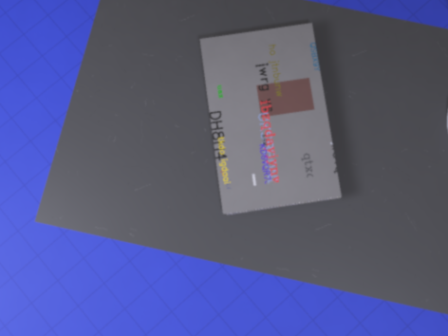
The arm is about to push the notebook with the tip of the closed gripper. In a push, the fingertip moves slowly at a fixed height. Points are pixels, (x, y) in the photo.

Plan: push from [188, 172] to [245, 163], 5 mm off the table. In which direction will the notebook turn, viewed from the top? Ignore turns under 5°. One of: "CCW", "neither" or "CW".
CCW
